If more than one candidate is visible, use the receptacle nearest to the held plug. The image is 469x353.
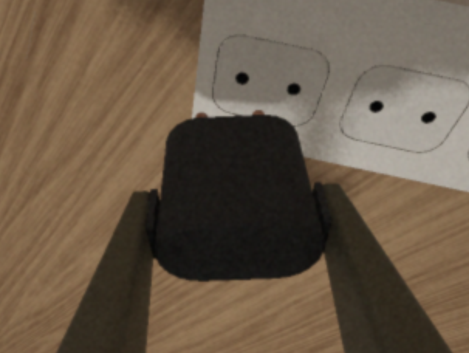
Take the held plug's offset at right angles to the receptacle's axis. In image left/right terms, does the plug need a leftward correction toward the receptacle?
No
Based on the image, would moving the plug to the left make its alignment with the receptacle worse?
Yes
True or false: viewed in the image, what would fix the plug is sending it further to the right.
True
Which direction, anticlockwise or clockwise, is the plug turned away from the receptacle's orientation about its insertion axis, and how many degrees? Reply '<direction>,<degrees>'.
anticlockwise,10
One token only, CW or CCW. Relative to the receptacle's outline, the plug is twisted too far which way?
CCW
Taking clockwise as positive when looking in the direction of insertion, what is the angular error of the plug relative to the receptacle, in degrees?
-10°
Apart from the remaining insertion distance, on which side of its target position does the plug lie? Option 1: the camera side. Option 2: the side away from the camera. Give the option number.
2
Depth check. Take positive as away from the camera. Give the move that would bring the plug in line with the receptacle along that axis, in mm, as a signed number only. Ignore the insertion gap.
-4
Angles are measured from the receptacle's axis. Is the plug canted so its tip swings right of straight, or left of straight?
Left
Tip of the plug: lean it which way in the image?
Right
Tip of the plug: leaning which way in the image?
Left
